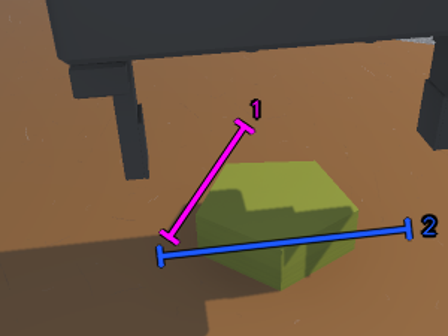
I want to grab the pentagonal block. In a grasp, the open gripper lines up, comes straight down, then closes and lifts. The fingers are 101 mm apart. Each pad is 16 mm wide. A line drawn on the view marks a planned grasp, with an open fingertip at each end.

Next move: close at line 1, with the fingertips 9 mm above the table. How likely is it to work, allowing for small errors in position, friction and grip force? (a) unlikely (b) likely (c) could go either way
a
